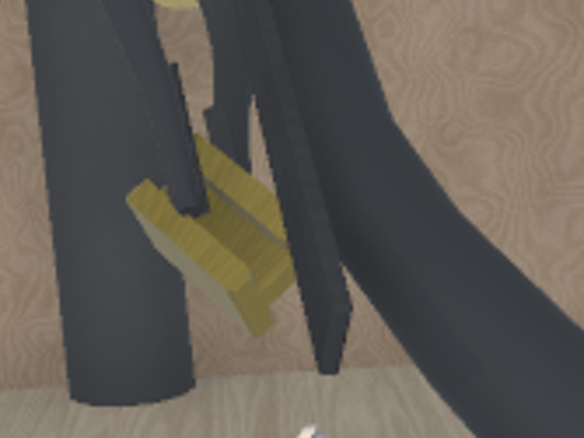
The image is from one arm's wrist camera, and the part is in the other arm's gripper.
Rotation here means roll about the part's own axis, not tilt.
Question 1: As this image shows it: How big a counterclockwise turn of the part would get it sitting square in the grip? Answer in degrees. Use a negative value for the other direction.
15.9
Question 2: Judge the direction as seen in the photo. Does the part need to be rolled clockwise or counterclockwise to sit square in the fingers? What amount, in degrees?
counterclockwise, 15.9°
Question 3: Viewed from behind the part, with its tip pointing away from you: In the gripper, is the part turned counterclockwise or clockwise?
counterclockwise
